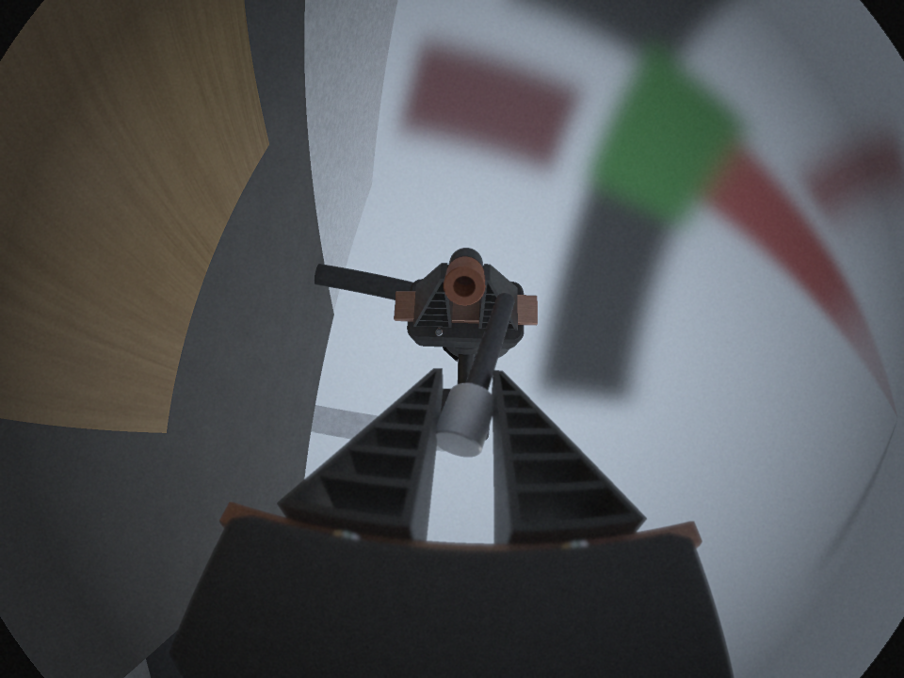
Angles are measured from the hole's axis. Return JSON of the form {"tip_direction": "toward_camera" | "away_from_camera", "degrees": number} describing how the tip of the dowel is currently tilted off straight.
{"tip_direction": "toward_camera", "degrees": 15.1}
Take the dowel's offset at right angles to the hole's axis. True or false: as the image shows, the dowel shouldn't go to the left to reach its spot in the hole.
False
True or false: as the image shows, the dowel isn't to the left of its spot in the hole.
True
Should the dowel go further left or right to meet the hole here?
left
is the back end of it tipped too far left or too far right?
left
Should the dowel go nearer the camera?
Yes
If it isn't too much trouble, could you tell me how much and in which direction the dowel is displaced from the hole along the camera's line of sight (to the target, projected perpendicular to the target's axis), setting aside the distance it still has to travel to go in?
6.7 mm away from the camera
